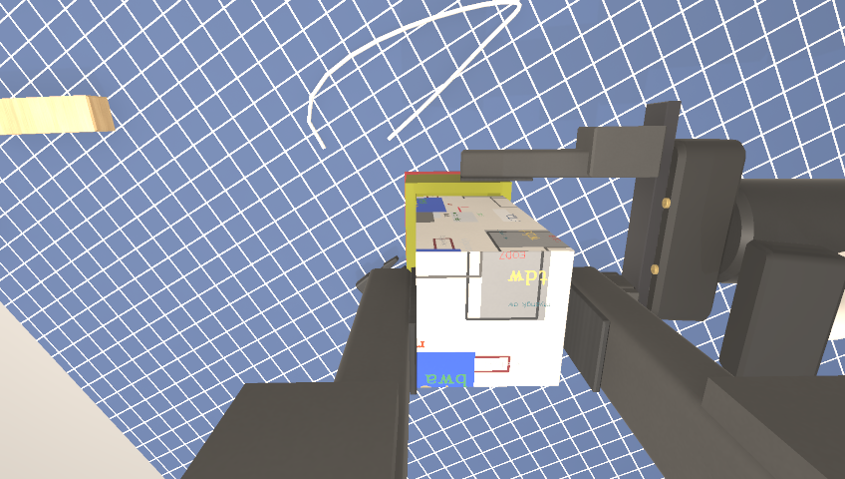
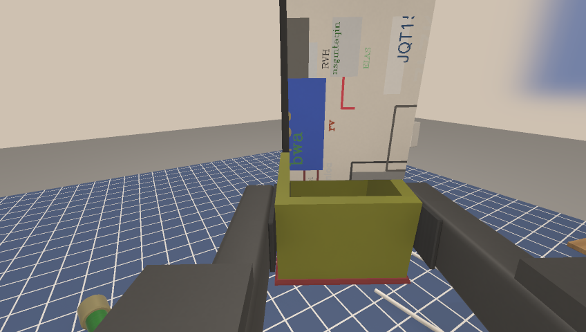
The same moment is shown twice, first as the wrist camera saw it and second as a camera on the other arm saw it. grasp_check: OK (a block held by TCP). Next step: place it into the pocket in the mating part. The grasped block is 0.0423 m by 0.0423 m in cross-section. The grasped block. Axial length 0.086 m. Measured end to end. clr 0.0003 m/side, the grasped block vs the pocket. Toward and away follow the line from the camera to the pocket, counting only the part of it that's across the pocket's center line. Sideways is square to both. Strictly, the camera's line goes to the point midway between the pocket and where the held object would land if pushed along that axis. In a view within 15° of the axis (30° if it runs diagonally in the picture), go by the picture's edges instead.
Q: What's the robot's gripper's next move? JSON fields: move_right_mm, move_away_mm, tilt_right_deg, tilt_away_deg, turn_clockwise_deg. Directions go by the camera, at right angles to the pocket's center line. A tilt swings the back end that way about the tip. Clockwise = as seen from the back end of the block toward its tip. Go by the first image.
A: {"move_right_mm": 0.0, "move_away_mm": 0.0, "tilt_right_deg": 0, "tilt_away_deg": 0, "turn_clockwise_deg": 0}
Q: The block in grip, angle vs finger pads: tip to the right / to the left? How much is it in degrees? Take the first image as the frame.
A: 0°
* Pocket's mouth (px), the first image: (457, 234)
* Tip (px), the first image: (458, 237)
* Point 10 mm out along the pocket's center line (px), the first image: (459, 239)
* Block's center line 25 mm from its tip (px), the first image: (464, 253)
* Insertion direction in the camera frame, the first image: [-0.01, -0.28, 0.96]
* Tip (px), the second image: (337, 158)
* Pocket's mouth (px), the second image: (336, 172)
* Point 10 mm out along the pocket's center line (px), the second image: (338, 151)
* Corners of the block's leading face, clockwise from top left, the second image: (290, 144), (371, 143), (403, 179), (289, 181)
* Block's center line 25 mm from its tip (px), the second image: (341, 102)
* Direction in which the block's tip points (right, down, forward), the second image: [0.01, 0.92, 0.40]
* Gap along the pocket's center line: 6.6 mm
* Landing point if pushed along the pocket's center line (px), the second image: (336, 172)
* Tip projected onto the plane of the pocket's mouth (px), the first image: (457, 234)
